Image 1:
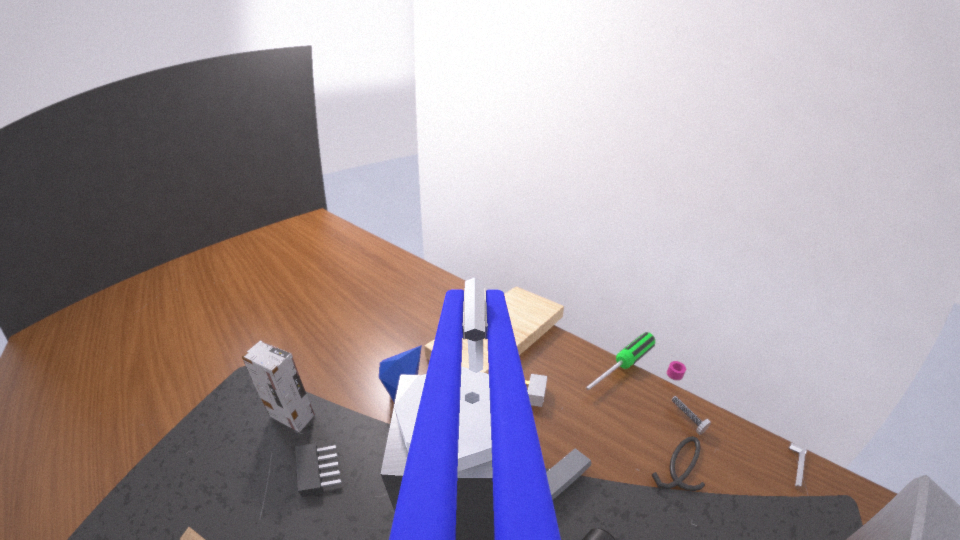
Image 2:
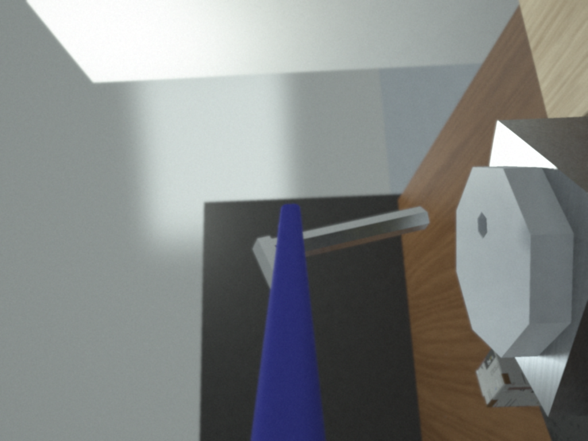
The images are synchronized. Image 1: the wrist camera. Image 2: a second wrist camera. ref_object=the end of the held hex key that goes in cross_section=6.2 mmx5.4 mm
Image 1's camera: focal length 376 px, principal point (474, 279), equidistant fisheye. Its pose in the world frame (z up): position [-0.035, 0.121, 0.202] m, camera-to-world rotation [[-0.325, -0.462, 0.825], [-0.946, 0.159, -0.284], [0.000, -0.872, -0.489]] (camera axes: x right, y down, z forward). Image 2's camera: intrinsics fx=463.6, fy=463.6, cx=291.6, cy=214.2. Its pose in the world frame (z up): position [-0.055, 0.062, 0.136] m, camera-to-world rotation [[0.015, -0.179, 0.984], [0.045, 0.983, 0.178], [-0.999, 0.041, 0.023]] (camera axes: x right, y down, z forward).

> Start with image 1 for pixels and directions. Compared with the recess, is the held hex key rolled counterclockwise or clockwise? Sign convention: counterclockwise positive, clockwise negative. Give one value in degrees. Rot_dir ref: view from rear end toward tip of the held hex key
0

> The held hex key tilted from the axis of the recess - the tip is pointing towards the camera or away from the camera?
Away

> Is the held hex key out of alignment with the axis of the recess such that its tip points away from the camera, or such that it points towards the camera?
Away

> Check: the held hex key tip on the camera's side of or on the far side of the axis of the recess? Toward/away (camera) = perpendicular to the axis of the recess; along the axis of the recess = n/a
Far side

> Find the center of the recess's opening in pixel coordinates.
(472, 397)

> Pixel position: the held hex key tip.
(476, 366)

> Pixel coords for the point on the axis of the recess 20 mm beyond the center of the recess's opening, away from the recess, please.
(471, 360)

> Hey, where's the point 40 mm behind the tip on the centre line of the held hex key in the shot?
(474, 299)

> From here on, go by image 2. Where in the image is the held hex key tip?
(423, 217)

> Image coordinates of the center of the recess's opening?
(482, 225)

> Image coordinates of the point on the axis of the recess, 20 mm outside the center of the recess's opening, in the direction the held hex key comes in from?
(405, 228)

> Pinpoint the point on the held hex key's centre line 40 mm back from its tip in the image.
(279, 249)

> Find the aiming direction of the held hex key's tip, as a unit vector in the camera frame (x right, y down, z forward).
[0.95, -0.20, 0.24]

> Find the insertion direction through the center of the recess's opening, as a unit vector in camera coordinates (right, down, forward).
[1.00, -0.04, -0.02]

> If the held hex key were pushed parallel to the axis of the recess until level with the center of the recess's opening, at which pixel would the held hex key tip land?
(479, 215)

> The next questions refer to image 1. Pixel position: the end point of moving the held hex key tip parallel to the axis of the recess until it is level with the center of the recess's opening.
(476, 392)
